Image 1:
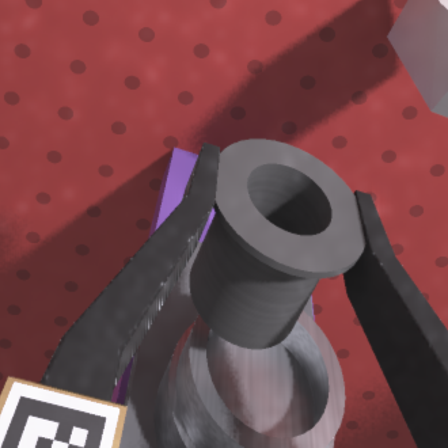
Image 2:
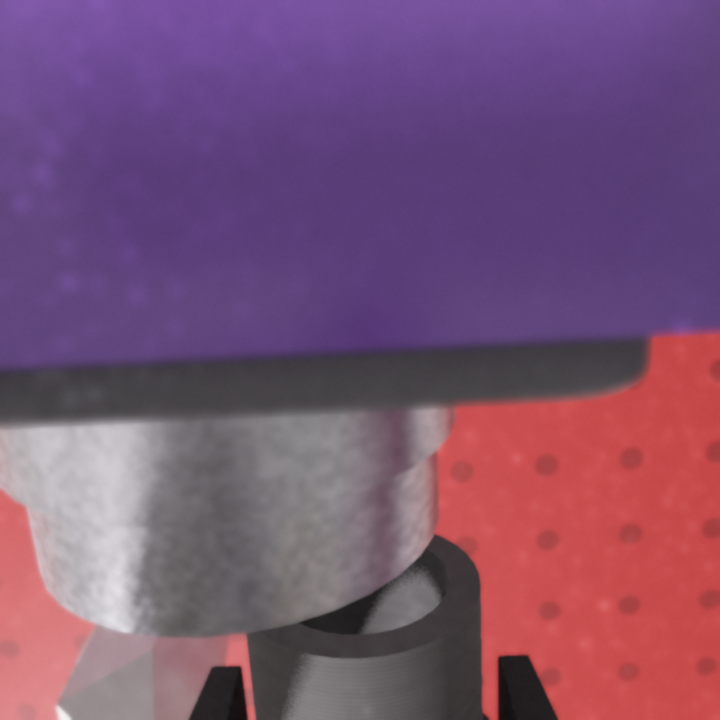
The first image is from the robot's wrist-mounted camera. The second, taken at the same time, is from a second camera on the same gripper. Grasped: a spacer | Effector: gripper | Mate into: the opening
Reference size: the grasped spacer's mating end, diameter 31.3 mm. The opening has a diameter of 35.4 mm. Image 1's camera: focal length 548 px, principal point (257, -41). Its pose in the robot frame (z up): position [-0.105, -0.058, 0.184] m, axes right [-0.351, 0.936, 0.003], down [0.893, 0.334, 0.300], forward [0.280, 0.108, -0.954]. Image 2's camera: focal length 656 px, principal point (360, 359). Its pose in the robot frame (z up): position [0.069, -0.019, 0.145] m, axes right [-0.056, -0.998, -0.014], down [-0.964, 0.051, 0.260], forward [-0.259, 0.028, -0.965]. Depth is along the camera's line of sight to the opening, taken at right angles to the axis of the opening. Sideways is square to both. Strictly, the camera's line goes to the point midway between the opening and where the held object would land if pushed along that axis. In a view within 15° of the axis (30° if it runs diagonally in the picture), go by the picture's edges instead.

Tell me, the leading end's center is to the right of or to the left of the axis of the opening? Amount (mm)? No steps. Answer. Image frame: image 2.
Right, 13 mm
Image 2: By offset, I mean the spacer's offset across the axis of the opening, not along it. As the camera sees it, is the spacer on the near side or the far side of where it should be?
the far side
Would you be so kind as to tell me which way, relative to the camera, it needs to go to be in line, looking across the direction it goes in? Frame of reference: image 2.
Toward the camera
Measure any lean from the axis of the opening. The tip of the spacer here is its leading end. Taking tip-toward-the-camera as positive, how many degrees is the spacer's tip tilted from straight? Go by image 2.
-2 degrees
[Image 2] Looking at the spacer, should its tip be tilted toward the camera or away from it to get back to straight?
toward
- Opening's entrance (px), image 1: (268, 362)
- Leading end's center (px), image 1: (243, 290)
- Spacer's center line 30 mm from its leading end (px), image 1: (284, 208)
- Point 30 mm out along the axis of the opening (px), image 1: (310, 282)
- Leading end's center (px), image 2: (361, 578)
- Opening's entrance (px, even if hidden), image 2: (248, 510)
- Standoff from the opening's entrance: 14 mm
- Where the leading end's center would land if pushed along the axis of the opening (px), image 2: (354, 480)
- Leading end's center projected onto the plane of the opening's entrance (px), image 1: (226, 327)
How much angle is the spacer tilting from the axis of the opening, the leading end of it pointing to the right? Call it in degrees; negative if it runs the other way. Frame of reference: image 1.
-1
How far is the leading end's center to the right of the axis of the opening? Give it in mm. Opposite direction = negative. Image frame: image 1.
-14
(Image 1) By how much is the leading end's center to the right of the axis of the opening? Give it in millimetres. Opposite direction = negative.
-14
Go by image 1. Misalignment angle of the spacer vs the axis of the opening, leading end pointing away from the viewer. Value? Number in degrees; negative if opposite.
1
